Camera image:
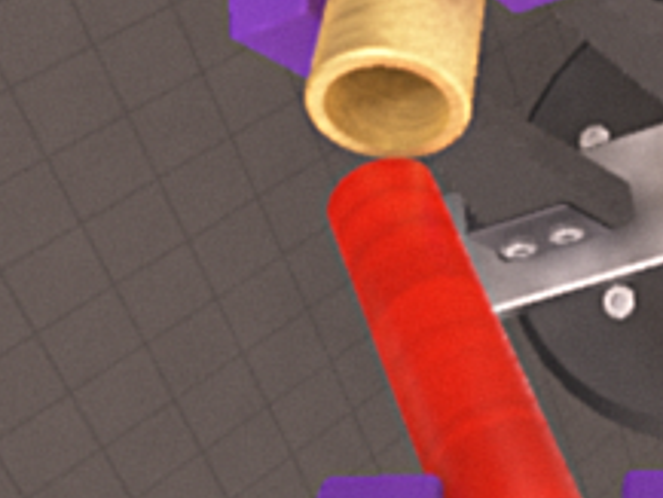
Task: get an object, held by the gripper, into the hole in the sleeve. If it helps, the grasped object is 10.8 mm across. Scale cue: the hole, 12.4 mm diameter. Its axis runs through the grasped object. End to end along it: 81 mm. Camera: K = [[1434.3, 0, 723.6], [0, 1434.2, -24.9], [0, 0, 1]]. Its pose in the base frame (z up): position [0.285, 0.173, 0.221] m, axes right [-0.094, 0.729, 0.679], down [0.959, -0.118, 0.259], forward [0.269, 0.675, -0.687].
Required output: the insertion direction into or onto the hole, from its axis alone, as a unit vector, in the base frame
[-0.45, 0.55, -0.70]
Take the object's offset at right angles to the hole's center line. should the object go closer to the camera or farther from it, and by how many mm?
closer to the camera, 9.0 mm
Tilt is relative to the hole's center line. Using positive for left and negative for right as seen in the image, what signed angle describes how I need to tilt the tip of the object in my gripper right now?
-23°
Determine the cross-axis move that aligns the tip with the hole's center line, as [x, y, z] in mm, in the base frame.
[-8.0, -1.8, 3.8]
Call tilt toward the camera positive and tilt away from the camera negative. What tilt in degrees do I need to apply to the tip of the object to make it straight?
+11°
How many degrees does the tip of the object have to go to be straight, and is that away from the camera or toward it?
11°, toward the camera
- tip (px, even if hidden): (377, 188)
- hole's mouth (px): (387, 108)
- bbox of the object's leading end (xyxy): [339, 159, 414, 217]
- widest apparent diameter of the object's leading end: 79 px
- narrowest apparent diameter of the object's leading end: 53 px
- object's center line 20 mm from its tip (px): (438, 334)
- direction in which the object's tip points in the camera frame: [-0.45, -0.56, 0.70]
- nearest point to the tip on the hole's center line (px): (383, 130)
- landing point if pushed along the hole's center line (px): (381, 166)
